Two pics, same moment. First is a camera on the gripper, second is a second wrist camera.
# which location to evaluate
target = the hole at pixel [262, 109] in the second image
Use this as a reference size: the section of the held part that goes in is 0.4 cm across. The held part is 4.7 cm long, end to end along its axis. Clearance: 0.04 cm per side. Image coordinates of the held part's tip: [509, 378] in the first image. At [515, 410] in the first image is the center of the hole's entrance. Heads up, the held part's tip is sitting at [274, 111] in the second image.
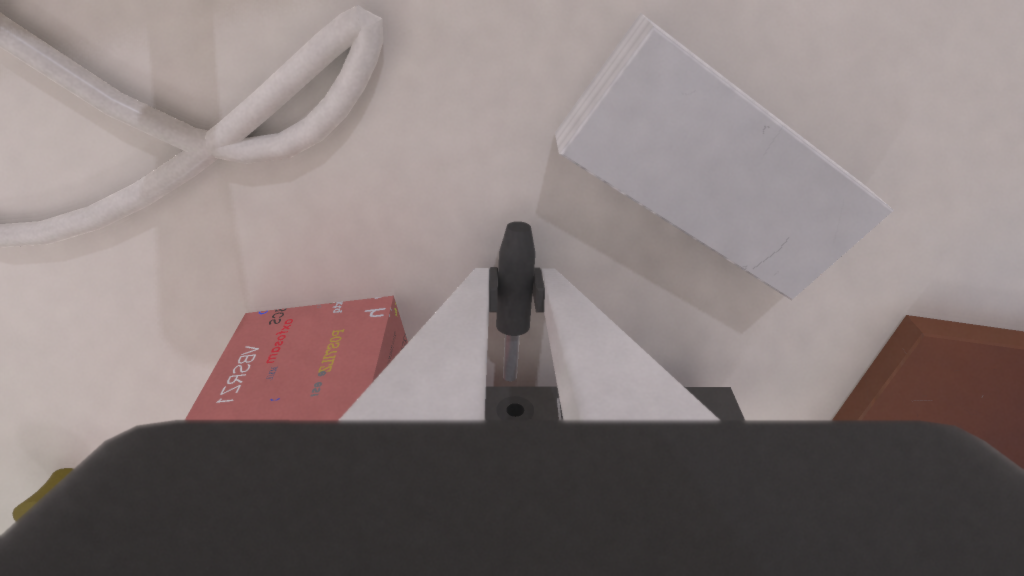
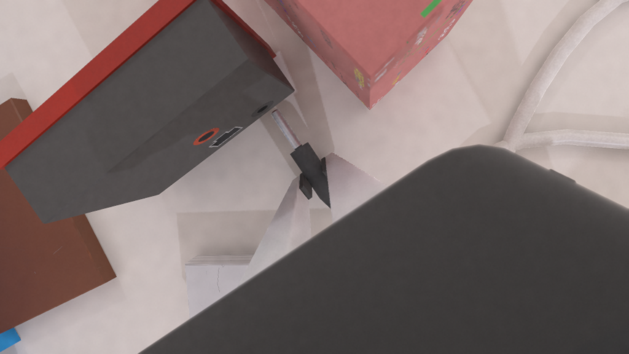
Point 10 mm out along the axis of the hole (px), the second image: [277, 130]
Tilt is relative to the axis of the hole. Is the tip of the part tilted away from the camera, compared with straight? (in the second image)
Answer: No
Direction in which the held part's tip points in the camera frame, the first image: [-0.05, 0.85, 0.53]
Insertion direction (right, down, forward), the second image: [-0.57, -0.82, 0.00]
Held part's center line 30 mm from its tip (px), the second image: [315, 172]
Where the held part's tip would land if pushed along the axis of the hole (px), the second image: [273, 109]
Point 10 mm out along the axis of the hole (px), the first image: [516, 382]
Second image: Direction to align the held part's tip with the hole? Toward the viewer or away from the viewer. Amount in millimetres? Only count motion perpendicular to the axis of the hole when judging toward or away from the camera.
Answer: Toward, 10.8 mm
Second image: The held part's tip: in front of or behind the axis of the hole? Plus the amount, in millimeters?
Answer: Behind, 10.8 mm
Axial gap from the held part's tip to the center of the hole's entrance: 0.8 mm
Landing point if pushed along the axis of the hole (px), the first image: [509, 380]
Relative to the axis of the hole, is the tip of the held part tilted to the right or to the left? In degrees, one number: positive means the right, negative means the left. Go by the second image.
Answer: 1
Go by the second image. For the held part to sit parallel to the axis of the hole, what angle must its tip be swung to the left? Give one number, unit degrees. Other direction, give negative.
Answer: 1
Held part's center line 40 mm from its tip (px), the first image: [517, 252]
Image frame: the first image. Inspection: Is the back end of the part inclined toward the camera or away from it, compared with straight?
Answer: The back end is inclined 4° away from the camera.
